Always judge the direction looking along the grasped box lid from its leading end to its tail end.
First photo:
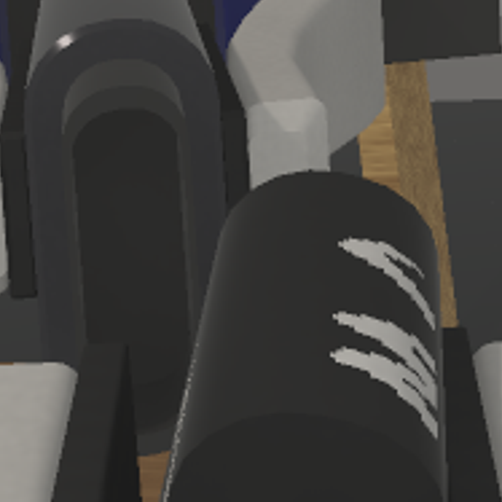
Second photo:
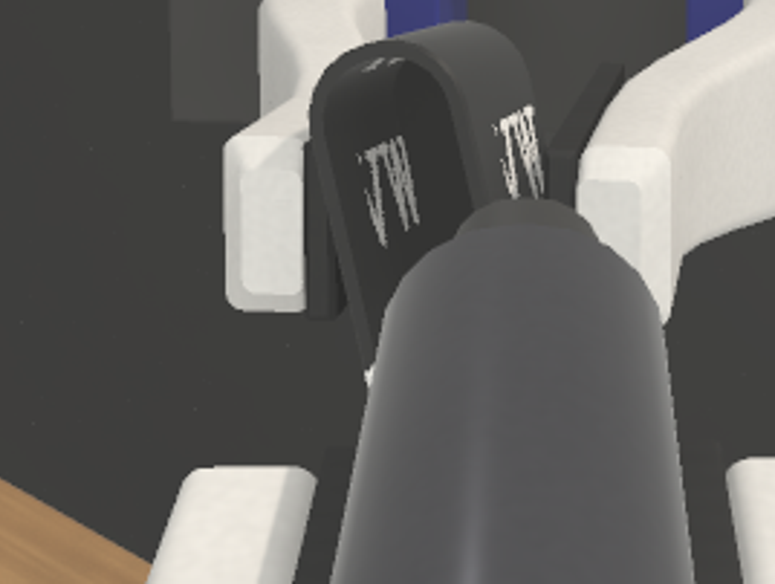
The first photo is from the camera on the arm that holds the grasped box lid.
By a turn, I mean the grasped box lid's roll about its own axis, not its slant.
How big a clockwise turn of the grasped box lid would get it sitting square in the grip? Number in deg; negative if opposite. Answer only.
+14

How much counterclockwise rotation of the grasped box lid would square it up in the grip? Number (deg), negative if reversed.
-14
